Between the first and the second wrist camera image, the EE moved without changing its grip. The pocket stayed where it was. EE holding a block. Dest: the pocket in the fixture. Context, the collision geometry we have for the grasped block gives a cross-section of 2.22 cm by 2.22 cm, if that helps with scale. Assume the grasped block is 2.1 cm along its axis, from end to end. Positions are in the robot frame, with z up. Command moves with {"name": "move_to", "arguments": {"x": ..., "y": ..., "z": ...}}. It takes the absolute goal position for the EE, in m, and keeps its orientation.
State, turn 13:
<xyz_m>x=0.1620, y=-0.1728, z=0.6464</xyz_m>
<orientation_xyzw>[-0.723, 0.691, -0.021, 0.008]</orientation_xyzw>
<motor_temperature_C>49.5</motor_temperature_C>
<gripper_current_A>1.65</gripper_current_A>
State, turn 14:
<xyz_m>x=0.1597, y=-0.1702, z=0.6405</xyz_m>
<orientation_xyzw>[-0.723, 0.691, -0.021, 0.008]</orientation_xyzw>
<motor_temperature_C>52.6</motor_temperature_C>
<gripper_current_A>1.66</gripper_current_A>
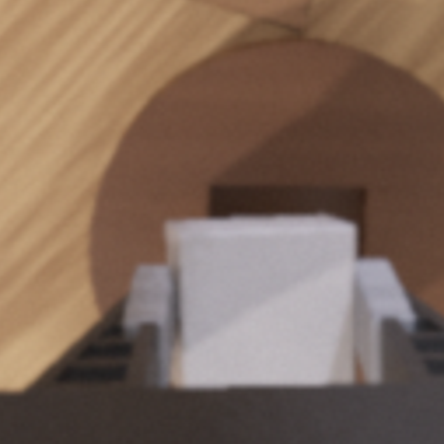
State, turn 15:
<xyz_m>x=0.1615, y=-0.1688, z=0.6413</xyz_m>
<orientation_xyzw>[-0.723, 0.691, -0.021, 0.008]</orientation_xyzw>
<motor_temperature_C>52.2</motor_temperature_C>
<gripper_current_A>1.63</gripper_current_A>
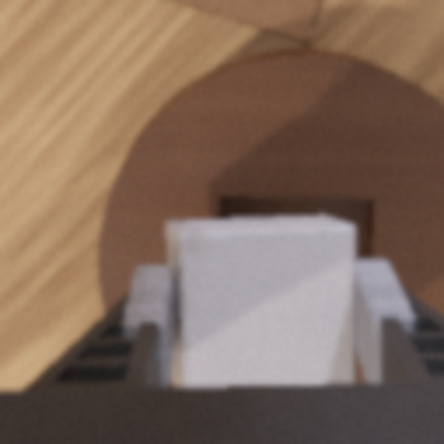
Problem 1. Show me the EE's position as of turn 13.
x=0.1620, y=-0.1728, z=0.6464

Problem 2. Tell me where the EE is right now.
x=0.1615, y=-0.1688, z=0.6413
